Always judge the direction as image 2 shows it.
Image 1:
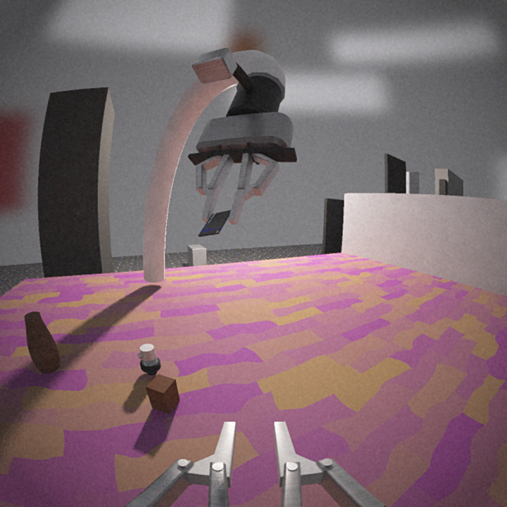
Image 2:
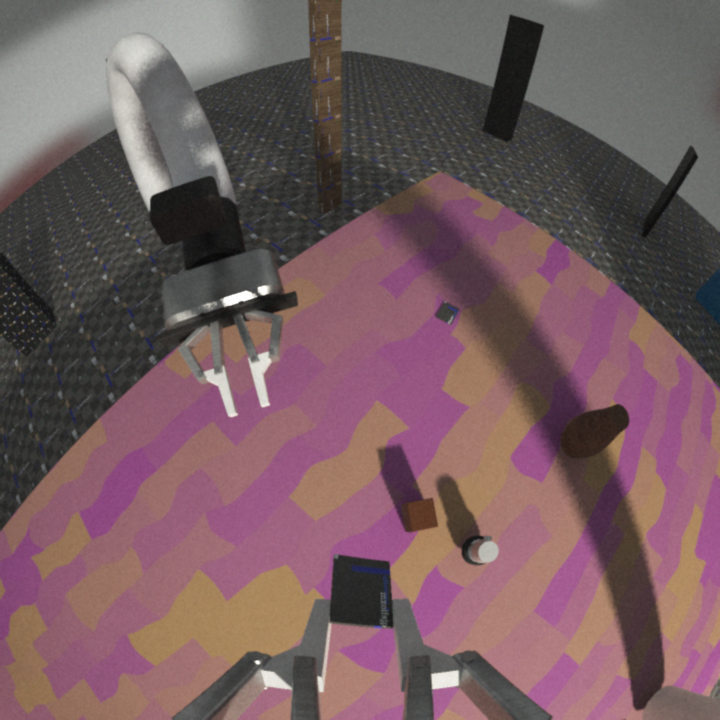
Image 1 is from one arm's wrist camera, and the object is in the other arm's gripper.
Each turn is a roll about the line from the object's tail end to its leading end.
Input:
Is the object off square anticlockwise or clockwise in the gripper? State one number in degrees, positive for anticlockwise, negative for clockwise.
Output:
-15
